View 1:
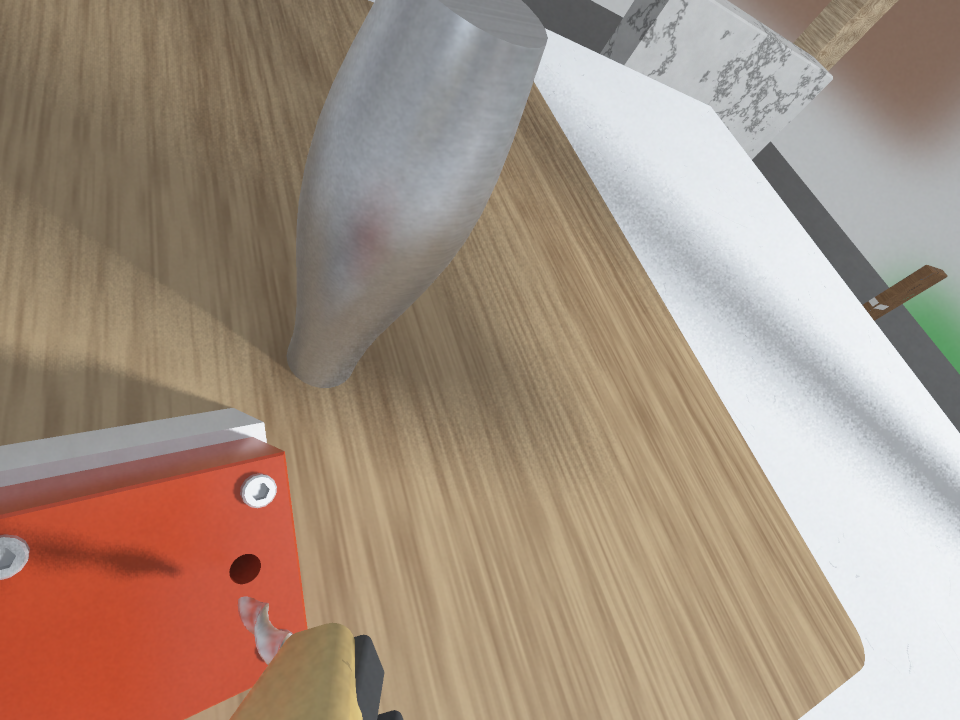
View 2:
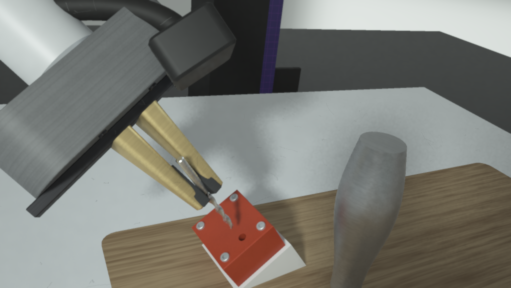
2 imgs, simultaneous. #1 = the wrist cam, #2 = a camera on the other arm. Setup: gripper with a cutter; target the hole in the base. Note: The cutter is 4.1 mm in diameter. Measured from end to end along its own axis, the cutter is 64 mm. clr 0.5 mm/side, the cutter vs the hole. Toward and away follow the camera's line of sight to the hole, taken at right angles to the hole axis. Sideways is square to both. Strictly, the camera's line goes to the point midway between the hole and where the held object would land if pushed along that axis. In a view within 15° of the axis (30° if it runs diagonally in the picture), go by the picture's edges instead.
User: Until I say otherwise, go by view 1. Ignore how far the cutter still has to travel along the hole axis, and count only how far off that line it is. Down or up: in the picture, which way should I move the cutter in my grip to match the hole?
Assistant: up
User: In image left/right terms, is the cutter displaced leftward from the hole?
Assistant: Yes
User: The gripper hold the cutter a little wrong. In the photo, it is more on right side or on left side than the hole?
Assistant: Left side
